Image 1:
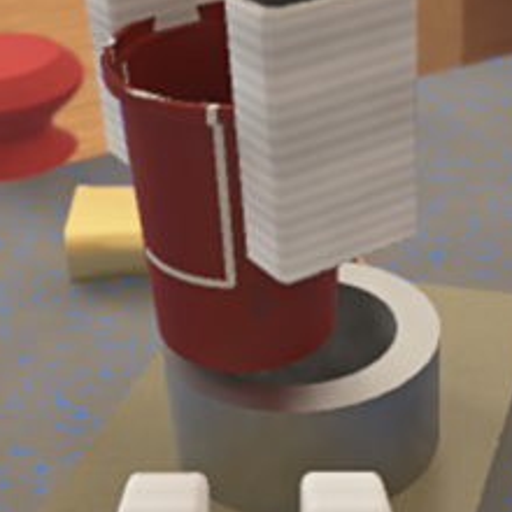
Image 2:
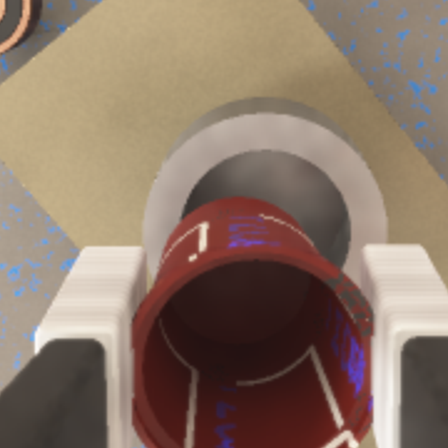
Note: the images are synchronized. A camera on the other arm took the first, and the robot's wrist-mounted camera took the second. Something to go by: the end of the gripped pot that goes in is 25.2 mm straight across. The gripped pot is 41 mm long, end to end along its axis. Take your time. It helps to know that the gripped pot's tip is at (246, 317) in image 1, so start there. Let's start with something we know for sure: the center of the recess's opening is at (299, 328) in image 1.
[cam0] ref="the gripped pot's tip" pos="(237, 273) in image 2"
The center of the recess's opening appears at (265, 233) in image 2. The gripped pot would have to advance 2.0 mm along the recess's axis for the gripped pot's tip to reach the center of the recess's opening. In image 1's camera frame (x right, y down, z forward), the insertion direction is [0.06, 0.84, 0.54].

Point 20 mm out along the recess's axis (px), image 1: (291, 203)
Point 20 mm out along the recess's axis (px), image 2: (266, 271)
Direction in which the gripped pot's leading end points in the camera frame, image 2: [-0.09, -0.16, 0.98]
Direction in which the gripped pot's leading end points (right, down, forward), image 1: [0.03, 0.81, 0.59]
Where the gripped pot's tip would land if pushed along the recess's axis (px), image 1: (247, 329)
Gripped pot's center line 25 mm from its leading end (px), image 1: (238, 161)
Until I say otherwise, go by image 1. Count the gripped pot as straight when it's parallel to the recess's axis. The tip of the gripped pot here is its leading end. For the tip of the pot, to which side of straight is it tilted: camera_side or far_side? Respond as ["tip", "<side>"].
["tip", "far_side"]
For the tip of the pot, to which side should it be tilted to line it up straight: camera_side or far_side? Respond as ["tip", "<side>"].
["tip", "camera_side"]
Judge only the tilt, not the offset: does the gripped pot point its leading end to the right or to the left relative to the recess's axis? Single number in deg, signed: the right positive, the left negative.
-2
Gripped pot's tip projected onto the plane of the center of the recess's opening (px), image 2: (238, 269)
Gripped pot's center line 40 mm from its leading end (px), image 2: (254, 371)
